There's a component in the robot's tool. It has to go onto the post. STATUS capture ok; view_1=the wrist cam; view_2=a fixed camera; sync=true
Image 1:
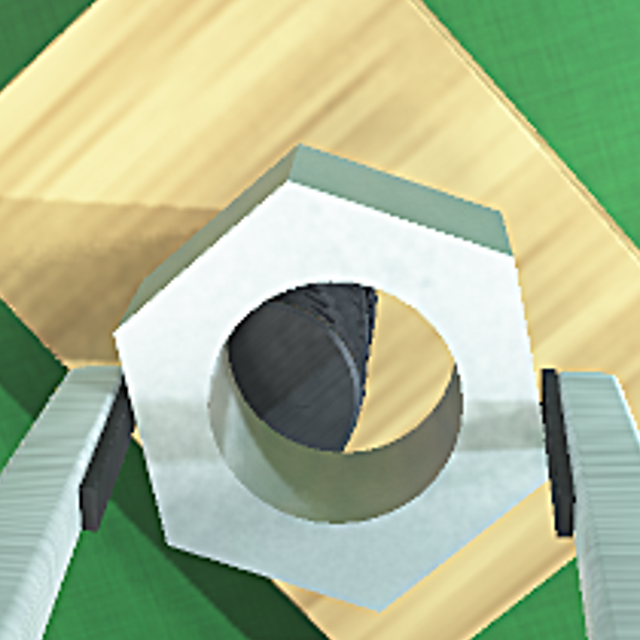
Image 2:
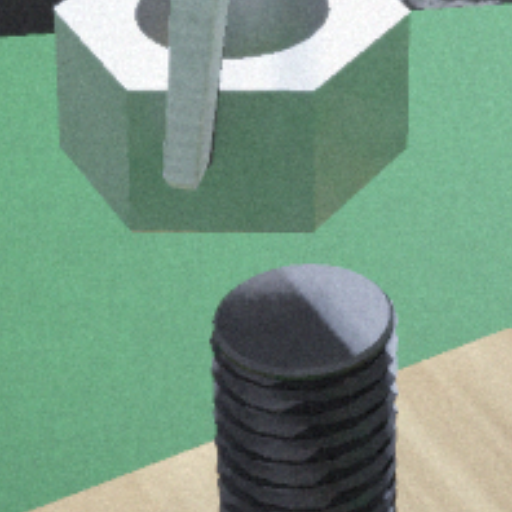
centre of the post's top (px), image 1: (263, 397)
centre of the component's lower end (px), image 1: (341, 344)
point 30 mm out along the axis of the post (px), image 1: (235, 485)
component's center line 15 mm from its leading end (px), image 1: (337, 387)
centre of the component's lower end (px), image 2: (234, 148)
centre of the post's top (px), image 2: (303, 314)
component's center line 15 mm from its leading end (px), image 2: (233, 47)
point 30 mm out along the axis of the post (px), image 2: (299, 114)
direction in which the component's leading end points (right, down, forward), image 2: [-0.05, 0.93, 0.38]
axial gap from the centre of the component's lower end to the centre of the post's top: 17.0 mm
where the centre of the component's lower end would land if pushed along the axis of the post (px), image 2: (238, 259)
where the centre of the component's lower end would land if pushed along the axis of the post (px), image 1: (349, 304)
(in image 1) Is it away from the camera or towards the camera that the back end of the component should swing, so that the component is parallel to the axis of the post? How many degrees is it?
0.3° towards
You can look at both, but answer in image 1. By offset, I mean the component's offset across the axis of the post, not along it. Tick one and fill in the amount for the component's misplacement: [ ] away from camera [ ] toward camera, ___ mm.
Toward camera, 13.5 mm
